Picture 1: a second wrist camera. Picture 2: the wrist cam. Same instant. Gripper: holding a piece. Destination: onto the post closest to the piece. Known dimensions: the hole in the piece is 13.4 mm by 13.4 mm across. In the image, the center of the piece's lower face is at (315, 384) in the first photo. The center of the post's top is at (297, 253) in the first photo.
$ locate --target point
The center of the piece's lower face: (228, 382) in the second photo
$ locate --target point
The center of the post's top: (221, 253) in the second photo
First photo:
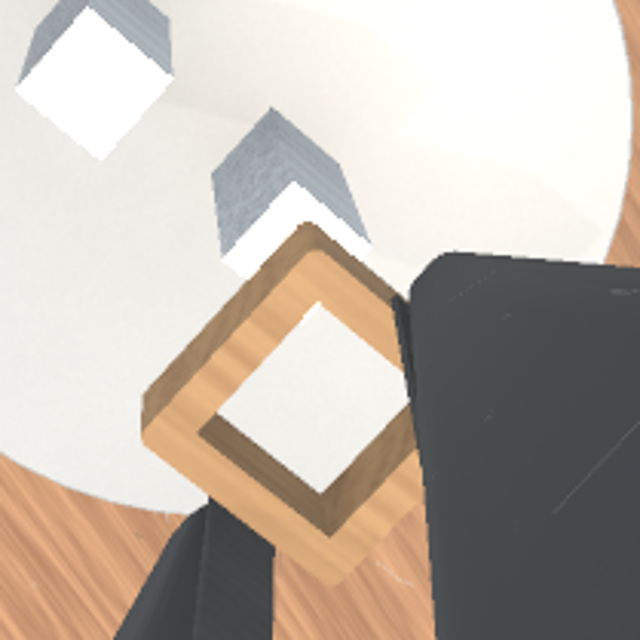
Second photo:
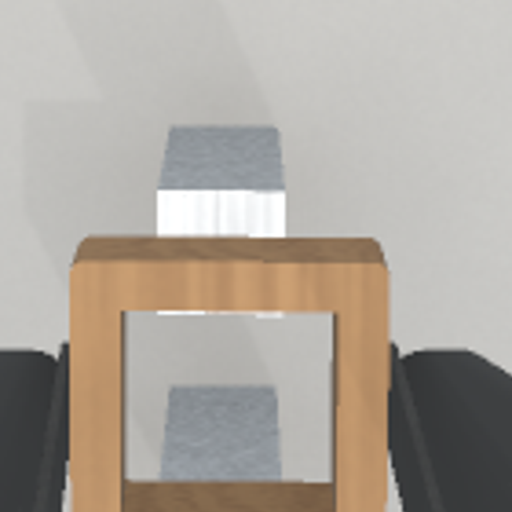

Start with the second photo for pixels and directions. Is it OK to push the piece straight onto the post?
Yes. It's lined up and straight, so push it straight on.
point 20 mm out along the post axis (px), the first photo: (318, 332)
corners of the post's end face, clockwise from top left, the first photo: (293, 181), (372, 247), (301, 324), (222, 259)
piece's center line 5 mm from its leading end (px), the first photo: (321, 411)
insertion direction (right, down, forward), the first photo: [-0.09, -0.26, 0.96]
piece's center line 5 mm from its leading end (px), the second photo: (228, 407)
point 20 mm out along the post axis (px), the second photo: (218, 322)
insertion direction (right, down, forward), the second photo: [0.03, -0.13, 0.99]
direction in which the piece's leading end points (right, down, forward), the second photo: [0.03, -0.13, 0.99]
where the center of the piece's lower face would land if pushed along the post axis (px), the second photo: (231, 265)
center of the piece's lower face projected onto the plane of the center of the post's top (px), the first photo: (284, 253)
